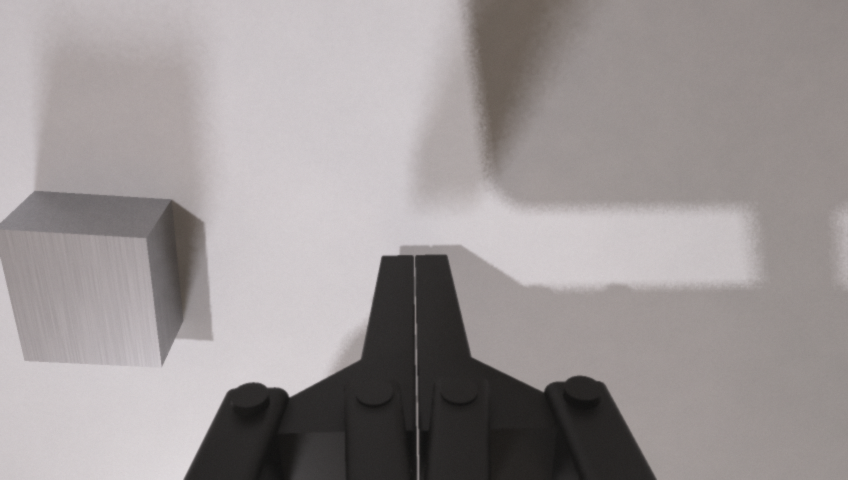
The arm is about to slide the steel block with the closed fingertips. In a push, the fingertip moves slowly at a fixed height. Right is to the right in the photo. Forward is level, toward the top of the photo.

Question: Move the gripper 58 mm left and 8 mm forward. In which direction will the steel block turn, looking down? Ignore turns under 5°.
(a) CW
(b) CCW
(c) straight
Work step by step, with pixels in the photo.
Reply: The push goes from (414, 280) to (68, 243).
In the photo, it goes mostly left.
The center of mass is at (98, 279).
The push's line passes above the center of mass.
Pushing left, above the center of mass, turns it counterclockwise.
Answer: b

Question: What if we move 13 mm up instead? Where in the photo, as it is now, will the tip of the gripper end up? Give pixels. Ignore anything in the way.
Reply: (415, 322)

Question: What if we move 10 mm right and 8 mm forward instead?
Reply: (476, 241)

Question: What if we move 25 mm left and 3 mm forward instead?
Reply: (269, 268)

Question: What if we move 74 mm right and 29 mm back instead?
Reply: (799, 401)
